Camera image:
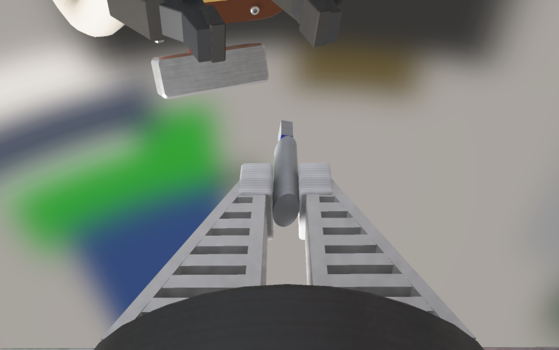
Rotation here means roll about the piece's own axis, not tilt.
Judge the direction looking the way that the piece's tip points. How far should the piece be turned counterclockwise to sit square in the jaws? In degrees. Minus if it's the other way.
11
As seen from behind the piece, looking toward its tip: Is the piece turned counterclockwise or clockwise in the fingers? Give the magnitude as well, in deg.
clockwise, 11 degrees
